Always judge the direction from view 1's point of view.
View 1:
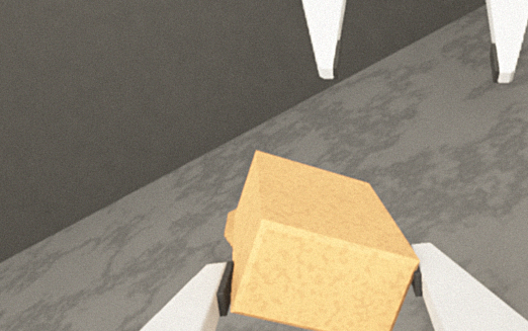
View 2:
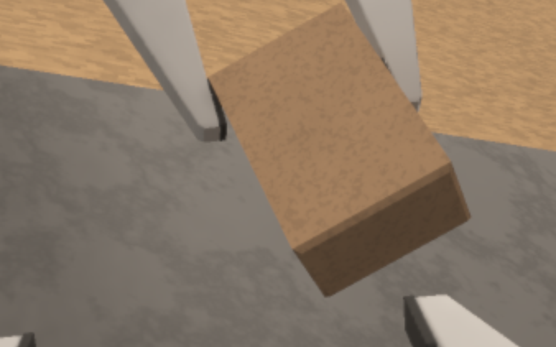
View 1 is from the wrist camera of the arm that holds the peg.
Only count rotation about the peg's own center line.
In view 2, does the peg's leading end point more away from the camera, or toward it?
toward
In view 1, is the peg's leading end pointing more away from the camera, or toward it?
away
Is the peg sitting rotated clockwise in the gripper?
yes
